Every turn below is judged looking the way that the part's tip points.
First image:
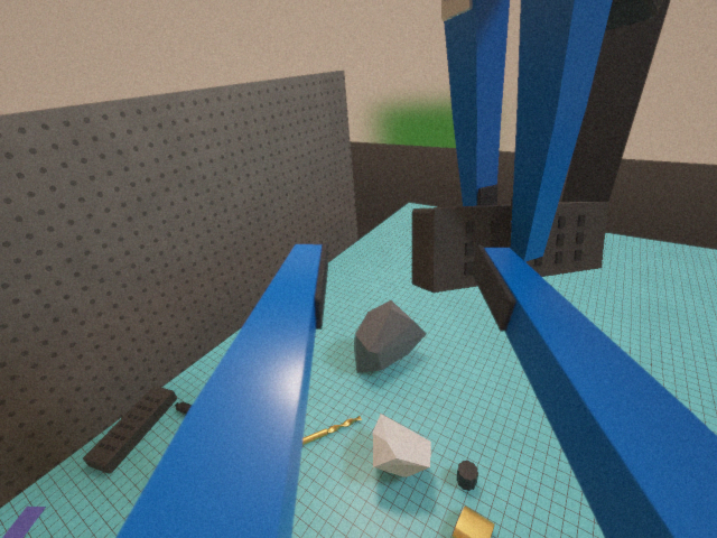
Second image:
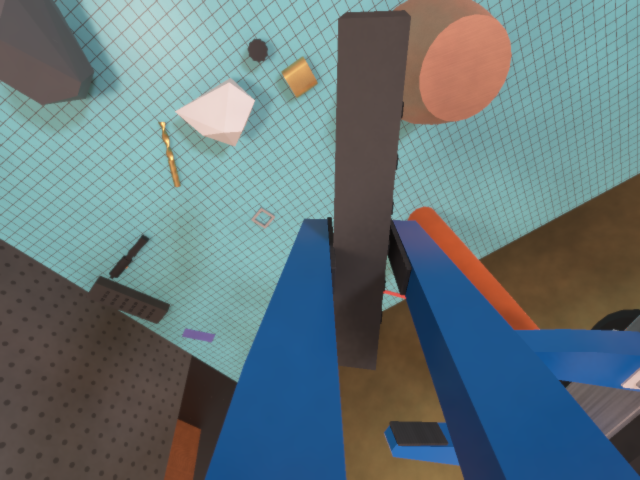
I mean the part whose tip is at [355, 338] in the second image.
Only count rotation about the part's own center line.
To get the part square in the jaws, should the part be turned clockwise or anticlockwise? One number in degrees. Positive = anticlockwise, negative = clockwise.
10
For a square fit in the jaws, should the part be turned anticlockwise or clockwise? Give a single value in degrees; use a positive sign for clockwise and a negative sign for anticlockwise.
-10
